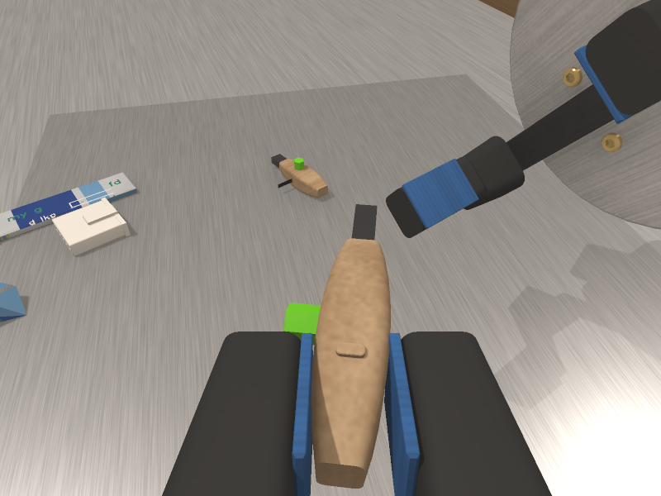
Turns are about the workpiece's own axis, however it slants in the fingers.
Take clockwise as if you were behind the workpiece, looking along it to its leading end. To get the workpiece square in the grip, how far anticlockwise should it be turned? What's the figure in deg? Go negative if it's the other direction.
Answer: 0
